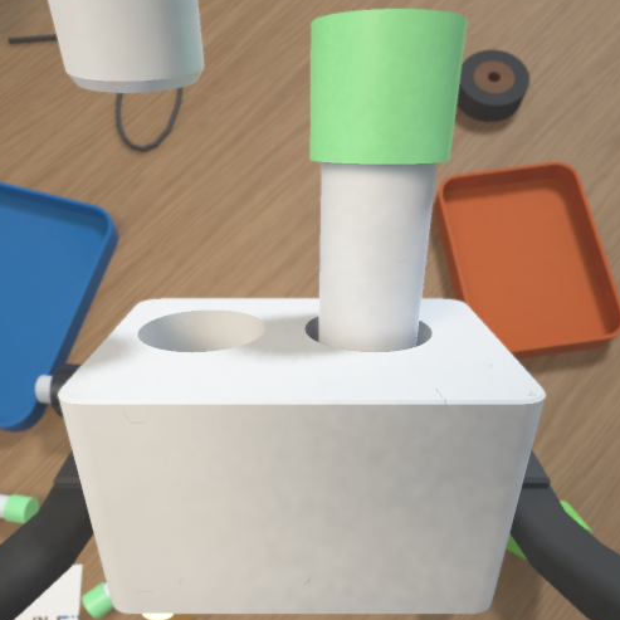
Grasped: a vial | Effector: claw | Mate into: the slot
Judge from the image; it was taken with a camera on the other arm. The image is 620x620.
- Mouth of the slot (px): [202, 328]
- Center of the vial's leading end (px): [138, 79]
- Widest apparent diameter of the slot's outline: 128 px
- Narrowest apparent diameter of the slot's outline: 42 px
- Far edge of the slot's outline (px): [199, 310]
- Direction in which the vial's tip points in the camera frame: [-0.01, 0.72, 0.69]
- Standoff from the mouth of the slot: 27.4 mm
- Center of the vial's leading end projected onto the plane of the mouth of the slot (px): [172, 342]

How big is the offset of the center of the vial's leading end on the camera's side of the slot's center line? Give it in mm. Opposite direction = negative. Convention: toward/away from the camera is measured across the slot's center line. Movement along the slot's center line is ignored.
4.4

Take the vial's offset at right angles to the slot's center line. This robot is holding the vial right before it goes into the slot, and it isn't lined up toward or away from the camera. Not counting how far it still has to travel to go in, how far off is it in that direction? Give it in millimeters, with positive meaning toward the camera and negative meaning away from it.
+4.4 mm

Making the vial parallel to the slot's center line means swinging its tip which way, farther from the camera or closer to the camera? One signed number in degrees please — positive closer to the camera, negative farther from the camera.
13.1

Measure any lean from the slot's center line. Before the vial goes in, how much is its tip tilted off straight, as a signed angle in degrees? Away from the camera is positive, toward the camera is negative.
+13.1°

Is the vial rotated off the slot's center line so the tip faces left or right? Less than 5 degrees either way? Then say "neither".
neither

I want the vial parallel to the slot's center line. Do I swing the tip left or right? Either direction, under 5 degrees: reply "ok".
ok
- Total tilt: 13.3 degrees
